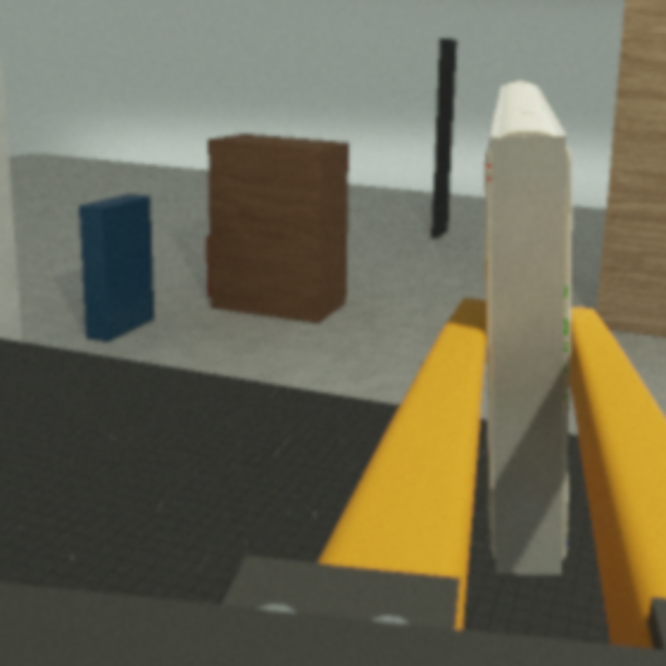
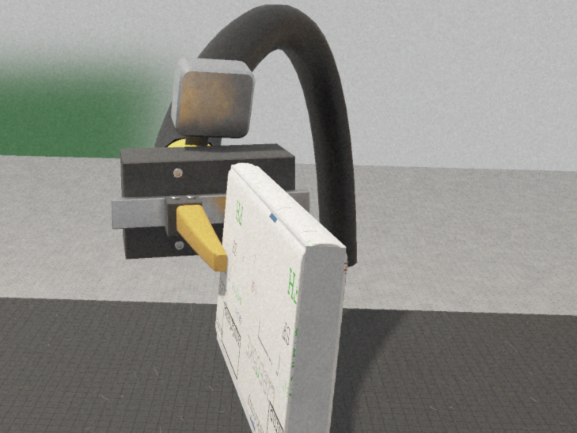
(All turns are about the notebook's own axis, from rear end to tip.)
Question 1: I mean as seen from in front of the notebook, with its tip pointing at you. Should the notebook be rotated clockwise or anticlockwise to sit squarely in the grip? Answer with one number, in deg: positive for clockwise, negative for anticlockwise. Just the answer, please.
-5
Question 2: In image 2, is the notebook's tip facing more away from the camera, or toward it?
toward
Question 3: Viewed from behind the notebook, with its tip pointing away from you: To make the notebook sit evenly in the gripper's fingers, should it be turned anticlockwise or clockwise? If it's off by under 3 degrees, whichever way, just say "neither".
clockwise
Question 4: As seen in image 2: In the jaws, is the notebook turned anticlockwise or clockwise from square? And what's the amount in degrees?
5 degrees clockwise
